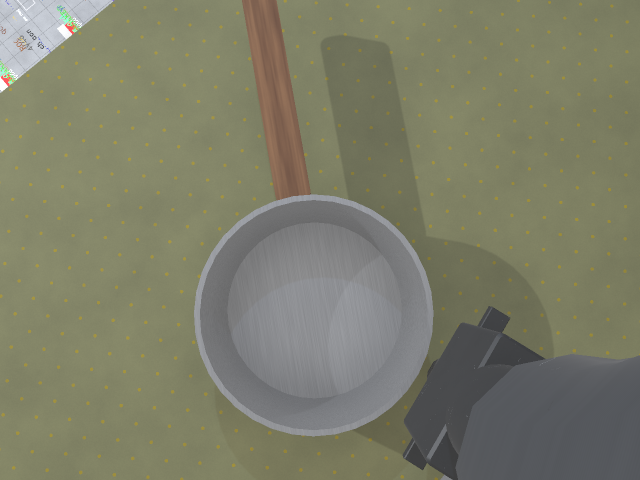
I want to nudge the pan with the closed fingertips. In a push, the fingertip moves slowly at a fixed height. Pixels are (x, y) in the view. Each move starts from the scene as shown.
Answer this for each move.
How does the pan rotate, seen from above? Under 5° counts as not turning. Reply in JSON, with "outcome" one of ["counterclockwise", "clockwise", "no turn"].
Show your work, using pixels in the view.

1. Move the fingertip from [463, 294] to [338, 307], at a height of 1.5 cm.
Center of mass: [311, 293]
Looking along the push, its line passes 1.1 cm left of the center of mass.
Pushing on the left turns it clockwise.
Answer: {"outcome": "clockwise"}

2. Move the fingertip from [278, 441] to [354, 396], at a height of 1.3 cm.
Center of mass: [311, 293]
Looking along the push, its line passes 7.2 cm right of the center of mass.
Pushing on the right turns it counterclockwise.
Answer: {"outcome": "counterclockwise"}

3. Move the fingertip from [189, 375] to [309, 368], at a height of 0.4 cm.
Center of mass: [311, 293]
Looking along the push, its line passes 5.1 cm right of the center of mass.
Pushing on the right turns it counterclockwise.
Answer: {"outcome": "counterclockwise"}

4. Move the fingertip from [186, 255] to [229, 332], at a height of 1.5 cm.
Center of mass: [311, 293]
Looking along the push, its line passes 5.9 cm right of the center of mass.
Pushing on the right turns it counterclockwise.
Answer: {"outcome": "counterclockwise"}
